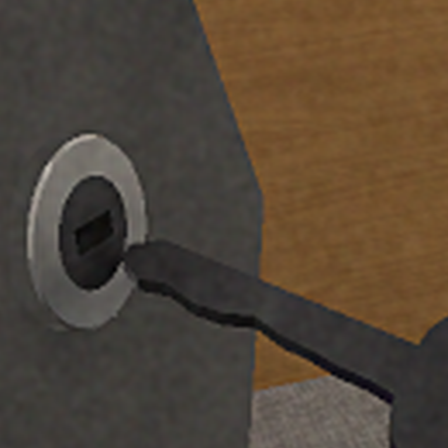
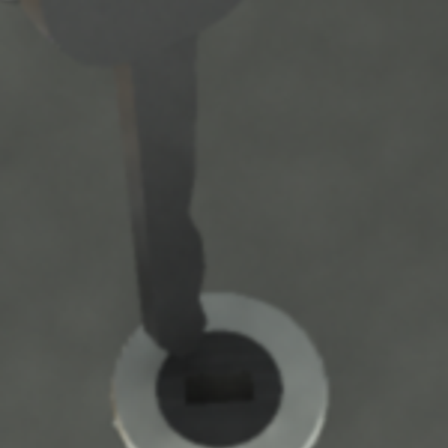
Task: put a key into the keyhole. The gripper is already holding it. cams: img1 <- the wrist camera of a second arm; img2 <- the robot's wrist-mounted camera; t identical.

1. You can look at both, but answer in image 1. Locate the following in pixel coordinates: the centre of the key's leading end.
(126, 257)
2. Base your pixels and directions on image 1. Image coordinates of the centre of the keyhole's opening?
(94, 232)
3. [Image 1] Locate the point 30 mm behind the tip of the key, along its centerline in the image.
(375, 364)
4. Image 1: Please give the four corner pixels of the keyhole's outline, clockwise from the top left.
(73, 230), (109, 209), (113, 234), (78, 257)
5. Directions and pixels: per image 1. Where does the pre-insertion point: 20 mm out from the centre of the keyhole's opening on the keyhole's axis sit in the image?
(261, 242)
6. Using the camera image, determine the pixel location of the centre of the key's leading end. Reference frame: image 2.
(180, 346)
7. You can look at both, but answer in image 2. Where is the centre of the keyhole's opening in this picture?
(219, 388)
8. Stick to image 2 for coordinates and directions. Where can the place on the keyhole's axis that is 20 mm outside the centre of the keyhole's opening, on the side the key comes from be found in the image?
(220, 292)
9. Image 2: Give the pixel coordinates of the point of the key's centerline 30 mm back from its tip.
(159, 72)
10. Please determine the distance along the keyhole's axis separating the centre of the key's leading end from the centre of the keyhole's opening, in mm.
1.2 mm
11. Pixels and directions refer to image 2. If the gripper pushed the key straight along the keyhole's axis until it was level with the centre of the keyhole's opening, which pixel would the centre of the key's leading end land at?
(181, 351)
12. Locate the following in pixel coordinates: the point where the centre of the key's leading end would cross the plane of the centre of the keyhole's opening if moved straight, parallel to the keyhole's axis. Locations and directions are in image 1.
(117, 257)
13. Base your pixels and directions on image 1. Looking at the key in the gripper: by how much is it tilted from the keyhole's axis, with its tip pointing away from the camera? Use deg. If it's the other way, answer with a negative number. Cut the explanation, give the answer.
-9
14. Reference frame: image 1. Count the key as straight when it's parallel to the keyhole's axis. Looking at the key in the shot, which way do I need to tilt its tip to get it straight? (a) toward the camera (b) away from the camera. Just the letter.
b
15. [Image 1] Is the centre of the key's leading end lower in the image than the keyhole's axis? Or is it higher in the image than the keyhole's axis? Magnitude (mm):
Lower, 2.5 mm
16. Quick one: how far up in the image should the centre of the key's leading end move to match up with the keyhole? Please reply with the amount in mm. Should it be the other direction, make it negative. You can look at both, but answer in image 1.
+2.5
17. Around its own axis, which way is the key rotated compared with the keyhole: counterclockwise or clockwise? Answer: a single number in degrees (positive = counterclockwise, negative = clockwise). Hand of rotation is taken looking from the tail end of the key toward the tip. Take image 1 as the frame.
+30
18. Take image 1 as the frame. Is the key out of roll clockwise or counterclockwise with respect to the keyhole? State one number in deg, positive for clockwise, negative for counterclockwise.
-30
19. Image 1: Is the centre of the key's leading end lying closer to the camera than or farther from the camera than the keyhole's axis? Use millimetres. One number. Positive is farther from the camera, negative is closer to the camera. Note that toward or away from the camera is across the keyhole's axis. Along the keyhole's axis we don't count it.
+4.8
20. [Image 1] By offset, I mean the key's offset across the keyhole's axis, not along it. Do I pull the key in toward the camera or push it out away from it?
Pull it in toward the camera, 4.8 mm.
